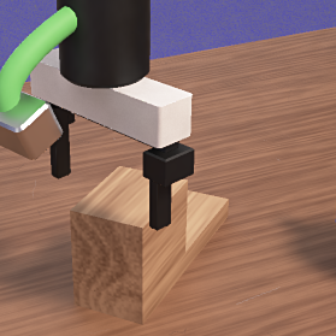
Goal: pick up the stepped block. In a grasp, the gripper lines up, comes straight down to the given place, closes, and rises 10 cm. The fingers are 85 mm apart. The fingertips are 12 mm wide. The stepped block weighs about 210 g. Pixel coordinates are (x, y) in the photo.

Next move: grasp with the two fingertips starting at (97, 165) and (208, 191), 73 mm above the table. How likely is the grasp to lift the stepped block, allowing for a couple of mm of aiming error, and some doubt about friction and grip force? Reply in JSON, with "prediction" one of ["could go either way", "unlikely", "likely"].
{"prediction": "could go either way"}
